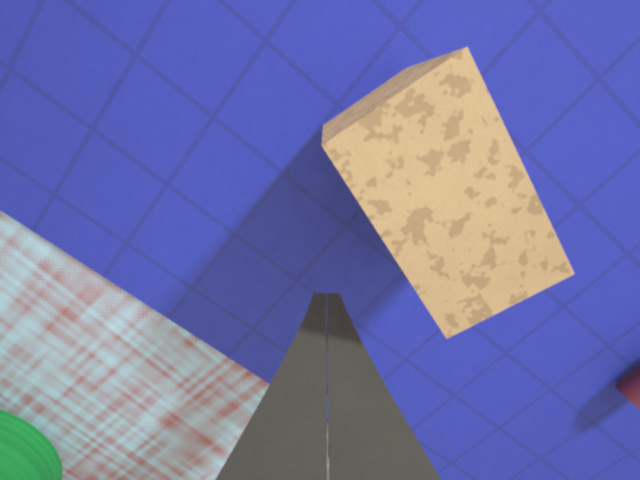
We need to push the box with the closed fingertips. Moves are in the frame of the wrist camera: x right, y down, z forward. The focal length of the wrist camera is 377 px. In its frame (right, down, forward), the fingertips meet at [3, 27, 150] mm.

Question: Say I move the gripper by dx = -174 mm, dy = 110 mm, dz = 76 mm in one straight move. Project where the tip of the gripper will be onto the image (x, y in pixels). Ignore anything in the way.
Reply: [34, 469]

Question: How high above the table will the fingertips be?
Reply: -14 mm

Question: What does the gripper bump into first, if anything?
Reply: The table
